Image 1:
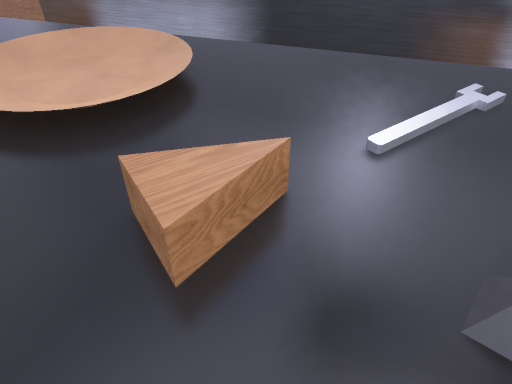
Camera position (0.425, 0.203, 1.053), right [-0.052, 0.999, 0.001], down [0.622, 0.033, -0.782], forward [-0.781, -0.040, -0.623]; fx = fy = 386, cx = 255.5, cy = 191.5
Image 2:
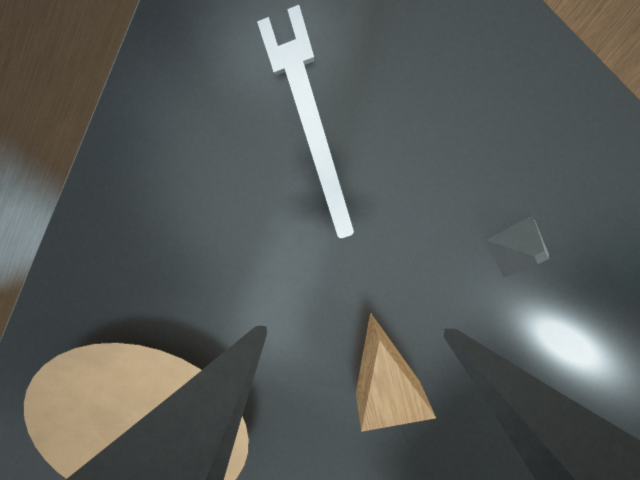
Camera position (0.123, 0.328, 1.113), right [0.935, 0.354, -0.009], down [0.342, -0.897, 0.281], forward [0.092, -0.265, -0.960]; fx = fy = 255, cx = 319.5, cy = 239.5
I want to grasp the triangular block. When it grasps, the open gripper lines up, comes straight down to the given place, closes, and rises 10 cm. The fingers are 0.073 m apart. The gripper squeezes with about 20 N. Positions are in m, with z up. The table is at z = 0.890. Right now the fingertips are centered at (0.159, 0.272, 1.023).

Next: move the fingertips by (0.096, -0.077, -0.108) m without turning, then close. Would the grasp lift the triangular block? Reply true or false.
true

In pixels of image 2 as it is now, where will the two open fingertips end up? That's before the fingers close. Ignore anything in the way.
(364, 355) and (442, 356)

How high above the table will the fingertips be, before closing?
0.025 m

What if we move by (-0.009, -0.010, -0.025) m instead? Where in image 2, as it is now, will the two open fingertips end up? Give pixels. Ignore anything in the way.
(254, 309) and (395, 311)

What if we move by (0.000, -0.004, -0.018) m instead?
(272, 312) and (422, 314)

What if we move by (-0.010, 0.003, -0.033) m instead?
(264, 280) and (402, 282)

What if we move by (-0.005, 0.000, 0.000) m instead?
(255, 325) and (433, 328)
